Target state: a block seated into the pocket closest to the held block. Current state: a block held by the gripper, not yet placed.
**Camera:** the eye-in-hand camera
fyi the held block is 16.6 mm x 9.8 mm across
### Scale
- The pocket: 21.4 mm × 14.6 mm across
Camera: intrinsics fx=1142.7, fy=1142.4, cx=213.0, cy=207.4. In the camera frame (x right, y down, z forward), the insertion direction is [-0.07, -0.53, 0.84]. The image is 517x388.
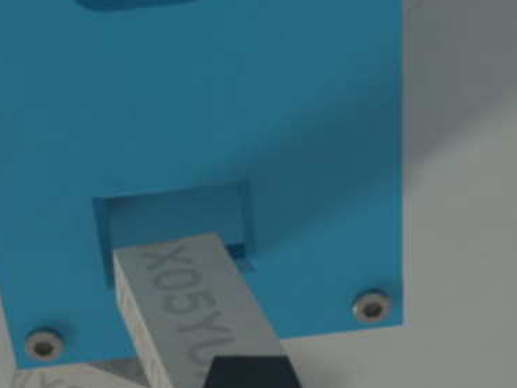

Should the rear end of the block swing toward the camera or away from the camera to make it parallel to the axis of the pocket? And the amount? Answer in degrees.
away, 1 degree
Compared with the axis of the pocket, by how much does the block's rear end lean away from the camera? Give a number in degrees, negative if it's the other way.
-1
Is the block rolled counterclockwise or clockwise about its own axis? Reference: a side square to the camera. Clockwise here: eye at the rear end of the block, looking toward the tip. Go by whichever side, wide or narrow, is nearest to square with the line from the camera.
clockwise
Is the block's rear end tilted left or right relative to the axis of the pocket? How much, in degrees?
right, 13 degrees
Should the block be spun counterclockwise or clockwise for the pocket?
Counterclockwise
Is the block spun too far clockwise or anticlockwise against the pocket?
clockwise
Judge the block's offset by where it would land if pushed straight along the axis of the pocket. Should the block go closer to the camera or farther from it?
Closer
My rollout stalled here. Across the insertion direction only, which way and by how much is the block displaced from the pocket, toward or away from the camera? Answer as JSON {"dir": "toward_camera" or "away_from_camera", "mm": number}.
{"dir": "away_from_camera", "mm": 4.5}
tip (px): (165, 266)
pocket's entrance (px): (176, 234)
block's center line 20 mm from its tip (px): (202, 340)
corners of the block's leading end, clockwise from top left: (113, 249), (215, 231), (216, 282), (116, 300)
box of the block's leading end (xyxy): [113, 231, 216, 300]
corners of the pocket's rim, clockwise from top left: (103, 204), (240, 188), (247, 264), (116, 279)
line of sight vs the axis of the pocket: 34 degrees
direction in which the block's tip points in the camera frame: [-0.30, -0.49, 0.82]
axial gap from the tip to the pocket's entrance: 0.0021 m
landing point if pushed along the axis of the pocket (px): (165, 258)
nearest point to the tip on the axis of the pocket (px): (177, 242)
